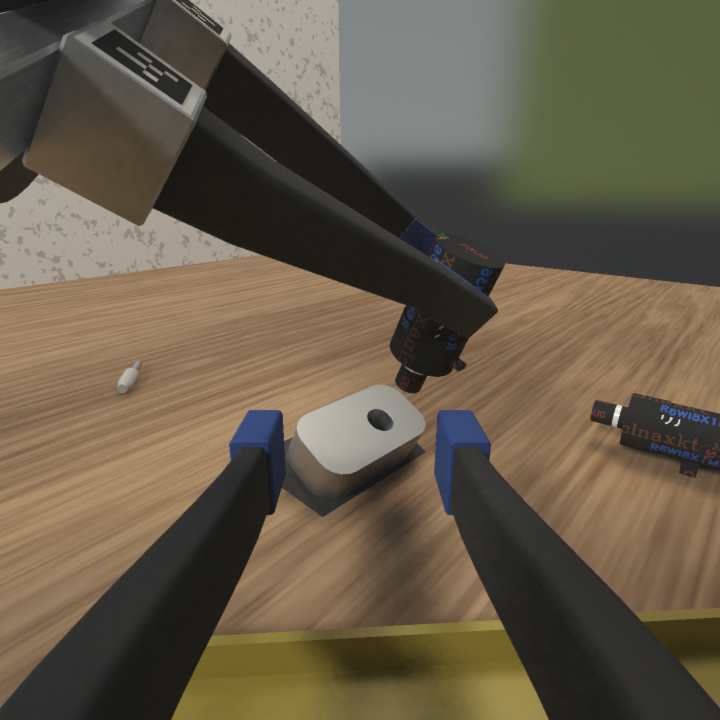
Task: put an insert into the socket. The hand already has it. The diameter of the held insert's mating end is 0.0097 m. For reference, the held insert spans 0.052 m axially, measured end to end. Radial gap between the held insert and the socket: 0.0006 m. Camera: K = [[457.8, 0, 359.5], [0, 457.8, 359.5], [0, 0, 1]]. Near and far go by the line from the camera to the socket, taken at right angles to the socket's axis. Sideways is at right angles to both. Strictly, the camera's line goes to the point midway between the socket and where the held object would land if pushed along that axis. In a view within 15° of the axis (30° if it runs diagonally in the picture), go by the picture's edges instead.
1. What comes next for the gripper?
Swing the insert's tail end 2.5° to the right and 4.5° nearer to the camera, pivoting on its tip. Move the insert 3 mm to the left and 5 mm further from the camera. Then guide it straight in.
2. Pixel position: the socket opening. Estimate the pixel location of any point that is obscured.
x=380, y=419
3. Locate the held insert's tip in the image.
x=407, y=384
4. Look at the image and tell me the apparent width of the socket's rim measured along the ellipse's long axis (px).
27 px
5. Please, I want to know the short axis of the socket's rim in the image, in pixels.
19 px
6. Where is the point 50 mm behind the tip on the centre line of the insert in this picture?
x=467, y=256
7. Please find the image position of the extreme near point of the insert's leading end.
x=404, y=391
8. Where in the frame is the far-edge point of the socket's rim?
x=384, y=411
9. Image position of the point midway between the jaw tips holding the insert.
x=463, y=290
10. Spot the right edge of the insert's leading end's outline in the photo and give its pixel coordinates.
x=419, y=390
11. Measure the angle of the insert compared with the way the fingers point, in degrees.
69.8°
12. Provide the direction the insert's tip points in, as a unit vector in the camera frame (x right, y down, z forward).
[-0.30, 0.79, 0.54]
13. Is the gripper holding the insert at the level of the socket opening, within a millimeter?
No
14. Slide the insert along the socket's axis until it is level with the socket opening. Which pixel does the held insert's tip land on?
x=382, y=431
